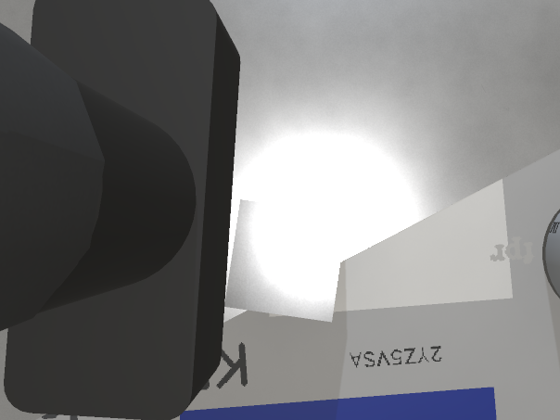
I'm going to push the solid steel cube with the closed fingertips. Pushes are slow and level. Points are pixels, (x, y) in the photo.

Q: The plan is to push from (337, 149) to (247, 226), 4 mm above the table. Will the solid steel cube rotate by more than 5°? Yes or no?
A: Yes
